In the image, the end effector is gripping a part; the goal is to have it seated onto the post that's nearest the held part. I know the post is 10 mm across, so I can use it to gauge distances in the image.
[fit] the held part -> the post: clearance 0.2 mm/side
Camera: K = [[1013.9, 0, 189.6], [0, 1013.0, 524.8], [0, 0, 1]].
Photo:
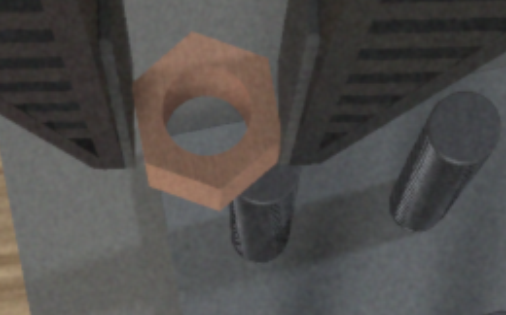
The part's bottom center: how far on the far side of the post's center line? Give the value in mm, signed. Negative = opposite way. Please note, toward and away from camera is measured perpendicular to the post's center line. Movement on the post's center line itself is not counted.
1

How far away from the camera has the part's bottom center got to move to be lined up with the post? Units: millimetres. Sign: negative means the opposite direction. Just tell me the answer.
-1

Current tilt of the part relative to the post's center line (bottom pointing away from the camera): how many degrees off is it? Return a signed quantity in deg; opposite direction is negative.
-2

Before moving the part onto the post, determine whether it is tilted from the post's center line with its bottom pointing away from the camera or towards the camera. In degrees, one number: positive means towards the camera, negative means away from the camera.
2

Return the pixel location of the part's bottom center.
[206, 138]

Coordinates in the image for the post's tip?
[264, 167]

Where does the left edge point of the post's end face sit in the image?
[228, 169]

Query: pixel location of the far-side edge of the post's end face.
[263, 131]

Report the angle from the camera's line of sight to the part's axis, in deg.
20

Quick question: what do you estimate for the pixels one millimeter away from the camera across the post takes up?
7.6

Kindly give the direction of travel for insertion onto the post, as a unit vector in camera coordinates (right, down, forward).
[0.05, -0.04, 1.00]

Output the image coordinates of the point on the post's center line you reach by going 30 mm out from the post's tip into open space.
[269, 78]

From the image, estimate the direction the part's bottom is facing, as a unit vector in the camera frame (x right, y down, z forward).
[0.01, -0.01, 1.00]

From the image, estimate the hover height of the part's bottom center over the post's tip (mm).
11

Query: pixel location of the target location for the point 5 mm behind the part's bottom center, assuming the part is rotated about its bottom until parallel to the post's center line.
[204, 123]

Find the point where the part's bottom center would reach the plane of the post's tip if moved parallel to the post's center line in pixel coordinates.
[209, 165]
